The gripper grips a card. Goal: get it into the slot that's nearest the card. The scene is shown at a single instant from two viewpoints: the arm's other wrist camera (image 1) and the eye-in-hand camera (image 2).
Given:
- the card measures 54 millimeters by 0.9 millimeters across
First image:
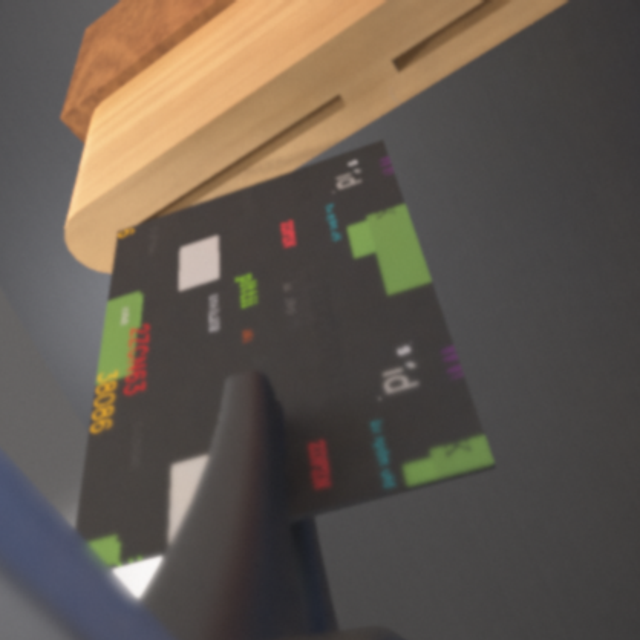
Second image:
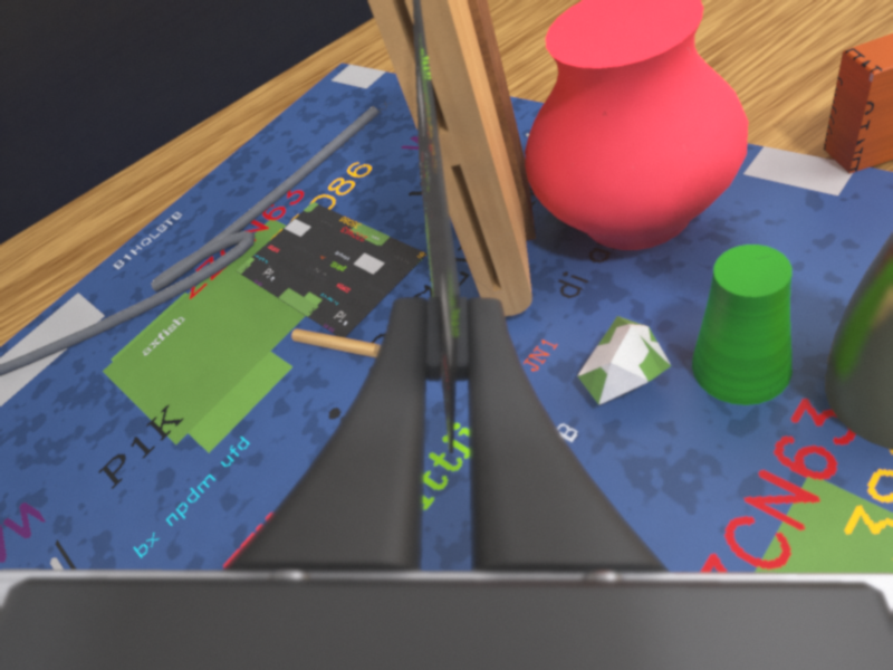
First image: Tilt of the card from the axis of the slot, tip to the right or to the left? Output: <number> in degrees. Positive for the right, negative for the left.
-3

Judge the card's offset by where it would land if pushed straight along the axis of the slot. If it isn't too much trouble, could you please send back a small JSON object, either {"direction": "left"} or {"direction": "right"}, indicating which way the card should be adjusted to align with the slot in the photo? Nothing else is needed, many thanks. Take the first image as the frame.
{"direction": "left"}

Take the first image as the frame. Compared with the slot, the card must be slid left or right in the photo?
Left

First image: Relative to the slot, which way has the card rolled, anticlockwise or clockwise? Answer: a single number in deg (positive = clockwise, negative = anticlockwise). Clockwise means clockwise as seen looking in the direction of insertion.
17

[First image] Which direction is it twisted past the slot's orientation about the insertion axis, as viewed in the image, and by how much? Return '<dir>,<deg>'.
clockwise,17

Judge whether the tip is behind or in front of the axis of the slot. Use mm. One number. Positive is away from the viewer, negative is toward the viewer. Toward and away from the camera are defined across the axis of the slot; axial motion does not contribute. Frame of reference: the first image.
-3.5

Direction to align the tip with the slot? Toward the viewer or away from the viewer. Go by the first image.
Away

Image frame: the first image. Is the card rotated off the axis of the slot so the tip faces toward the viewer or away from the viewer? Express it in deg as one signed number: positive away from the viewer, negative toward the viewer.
7

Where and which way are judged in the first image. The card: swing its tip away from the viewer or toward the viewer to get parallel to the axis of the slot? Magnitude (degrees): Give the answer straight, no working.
7° toward

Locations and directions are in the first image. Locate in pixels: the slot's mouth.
[224, 175]

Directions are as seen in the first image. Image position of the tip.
[246, 188]

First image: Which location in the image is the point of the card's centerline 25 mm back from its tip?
[252, 257]

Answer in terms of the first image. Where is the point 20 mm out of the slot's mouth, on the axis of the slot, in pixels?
[220, 237]

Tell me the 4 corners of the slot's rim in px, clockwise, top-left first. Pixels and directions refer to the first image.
[116, 237], [339, 93], [347, 105], [126, 246]

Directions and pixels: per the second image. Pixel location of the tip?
[417, 79]

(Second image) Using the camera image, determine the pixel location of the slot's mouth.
[411, 38]

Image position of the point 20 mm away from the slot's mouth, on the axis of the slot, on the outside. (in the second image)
[408, 81]

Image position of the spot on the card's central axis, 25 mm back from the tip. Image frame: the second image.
[425, 147]

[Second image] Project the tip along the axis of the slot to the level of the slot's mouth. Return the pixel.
[418, 60]

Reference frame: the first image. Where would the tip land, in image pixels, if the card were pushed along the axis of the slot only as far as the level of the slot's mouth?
[247, 161]

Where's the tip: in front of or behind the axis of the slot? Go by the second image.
Behind

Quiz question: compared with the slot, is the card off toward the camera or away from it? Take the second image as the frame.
Away from it
